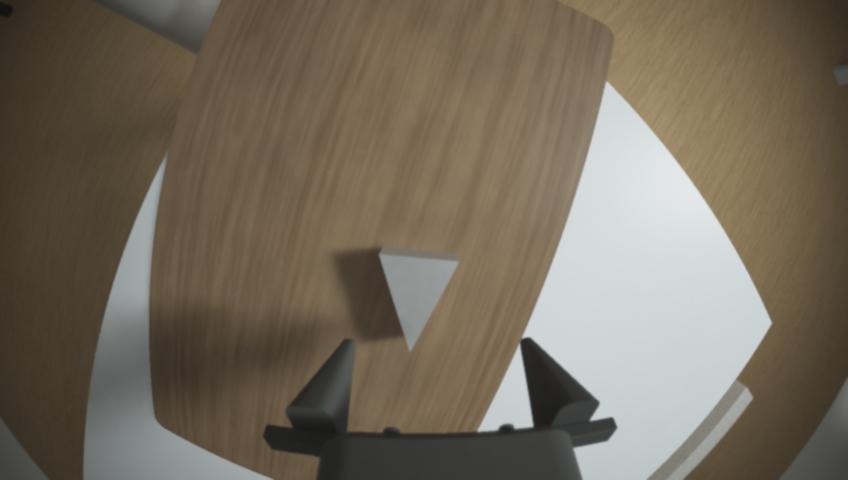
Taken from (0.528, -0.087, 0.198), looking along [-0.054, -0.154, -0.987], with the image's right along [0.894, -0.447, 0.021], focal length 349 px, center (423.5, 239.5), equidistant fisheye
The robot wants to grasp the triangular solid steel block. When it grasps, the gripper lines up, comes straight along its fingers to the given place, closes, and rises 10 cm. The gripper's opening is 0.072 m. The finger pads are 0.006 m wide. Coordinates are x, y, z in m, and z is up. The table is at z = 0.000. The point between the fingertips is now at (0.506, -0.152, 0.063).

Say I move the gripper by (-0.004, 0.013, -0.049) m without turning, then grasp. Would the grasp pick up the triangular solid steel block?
Yes.

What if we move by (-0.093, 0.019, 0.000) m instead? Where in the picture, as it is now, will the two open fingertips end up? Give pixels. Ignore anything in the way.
(193, 372) and (319, 389)

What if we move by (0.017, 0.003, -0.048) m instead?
(393, 287) and (521, 286)

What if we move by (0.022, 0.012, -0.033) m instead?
(392, 277) and (532, 277)

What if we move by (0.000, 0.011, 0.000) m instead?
(342, 322) and (511, 323)

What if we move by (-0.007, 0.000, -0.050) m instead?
(358, 309) and (484, 309)

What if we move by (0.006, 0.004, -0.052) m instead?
(375, 292) and (501, 292)
